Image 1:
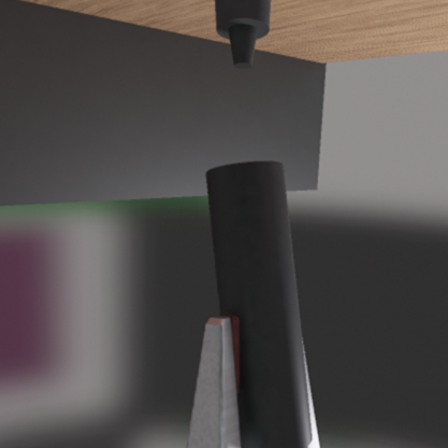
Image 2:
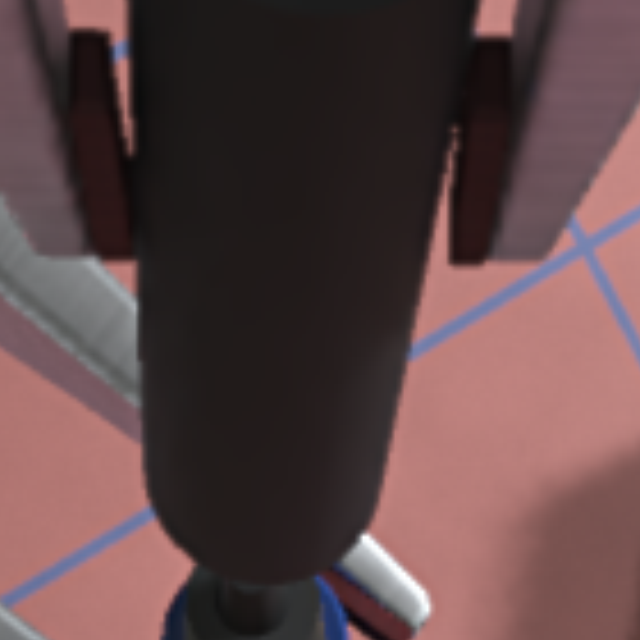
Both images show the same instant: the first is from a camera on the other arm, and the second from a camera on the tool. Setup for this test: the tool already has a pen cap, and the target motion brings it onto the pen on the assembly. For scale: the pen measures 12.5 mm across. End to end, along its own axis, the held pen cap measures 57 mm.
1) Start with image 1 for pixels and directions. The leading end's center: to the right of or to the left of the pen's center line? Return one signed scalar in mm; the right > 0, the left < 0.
0.3

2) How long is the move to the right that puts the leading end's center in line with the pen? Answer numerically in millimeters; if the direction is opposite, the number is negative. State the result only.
-0.3

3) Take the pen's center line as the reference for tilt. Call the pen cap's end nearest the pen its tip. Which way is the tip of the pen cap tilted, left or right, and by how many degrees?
Left, 6 degrees

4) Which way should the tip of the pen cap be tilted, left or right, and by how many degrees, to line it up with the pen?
Right, 6 degrees

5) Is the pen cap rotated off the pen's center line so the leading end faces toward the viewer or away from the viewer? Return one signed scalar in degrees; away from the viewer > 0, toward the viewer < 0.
0

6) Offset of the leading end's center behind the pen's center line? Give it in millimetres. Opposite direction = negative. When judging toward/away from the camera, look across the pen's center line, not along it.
1.5

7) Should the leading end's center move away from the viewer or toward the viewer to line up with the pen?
toward

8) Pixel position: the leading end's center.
(244, 168)

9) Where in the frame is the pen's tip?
(242, 66)

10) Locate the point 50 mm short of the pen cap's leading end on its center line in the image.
(269, 407)

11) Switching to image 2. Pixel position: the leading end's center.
(263, 471)

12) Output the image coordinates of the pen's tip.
(250, 568)

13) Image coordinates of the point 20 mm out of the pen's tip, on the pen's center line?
(243, 469)

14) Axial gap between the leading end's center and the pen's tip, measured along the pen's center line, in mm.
21.3 mm

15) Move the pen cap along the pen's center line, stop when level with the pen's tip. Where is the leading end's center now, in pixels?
(267, 576)

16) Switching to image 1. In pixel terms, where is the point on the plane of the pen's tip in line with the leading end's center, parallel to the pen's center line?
(244, 68)

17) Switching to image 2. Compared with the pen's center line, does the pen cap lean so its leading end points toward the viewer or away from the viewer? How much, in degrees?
toward, 5 degrees

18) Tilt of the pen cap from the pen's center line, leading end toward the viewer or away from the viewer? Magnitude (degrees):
toward, 5 degrees
